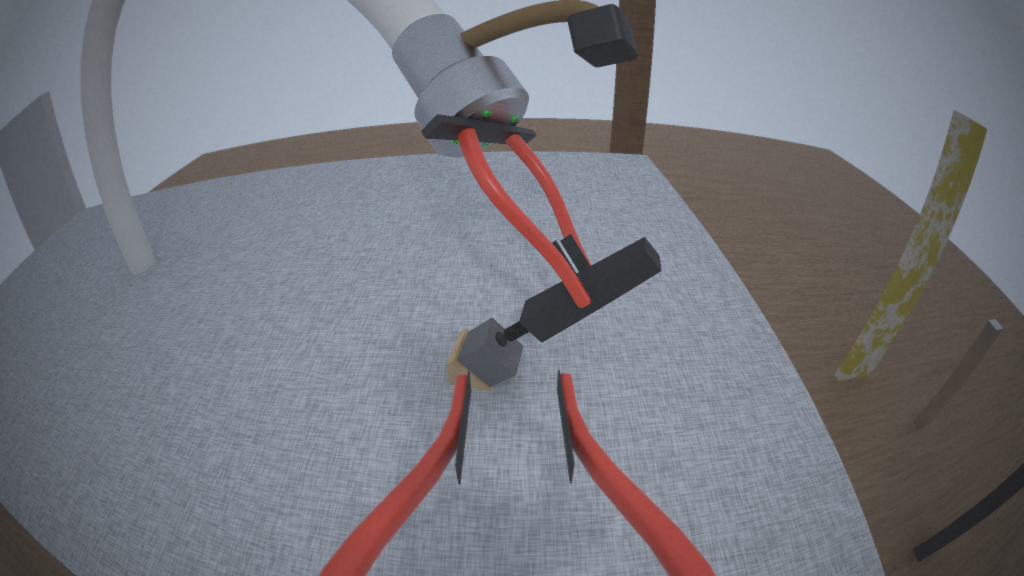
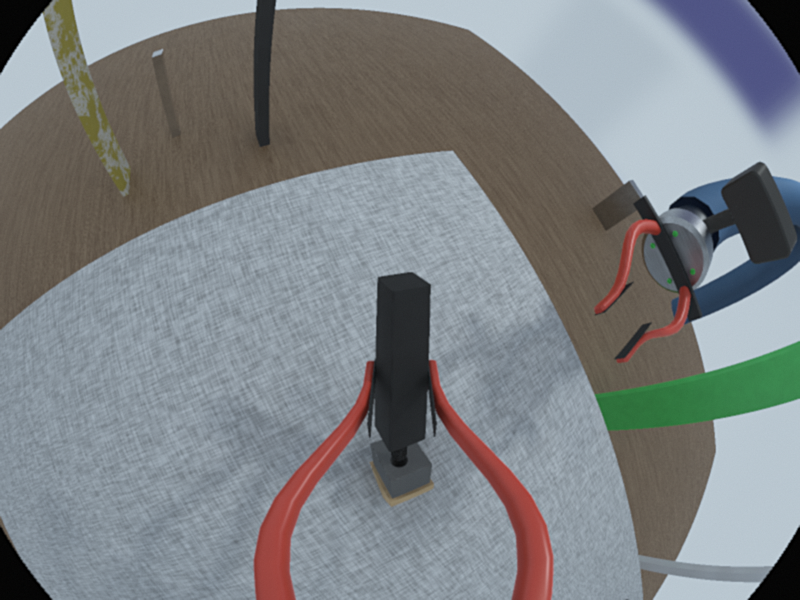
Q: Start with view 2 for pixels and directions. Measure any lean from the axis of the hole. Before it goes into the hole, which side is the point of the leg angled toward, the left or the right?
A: It's angled toward the left.
